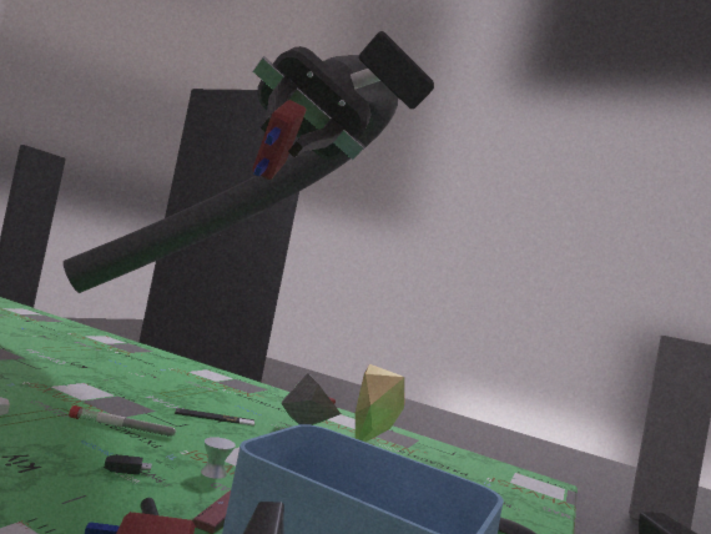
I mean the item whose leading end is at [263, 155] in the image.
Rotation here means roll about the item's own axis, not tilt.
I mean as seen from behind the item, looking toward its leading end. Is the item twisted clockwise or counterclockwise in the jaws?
clockwise

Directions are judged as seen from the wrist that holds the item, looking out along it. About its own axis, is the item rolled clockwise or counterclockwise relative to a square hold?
clockwise

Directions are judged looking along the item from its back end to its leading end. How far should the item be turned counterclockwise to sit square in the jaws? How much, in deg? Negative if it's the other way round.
+16.7
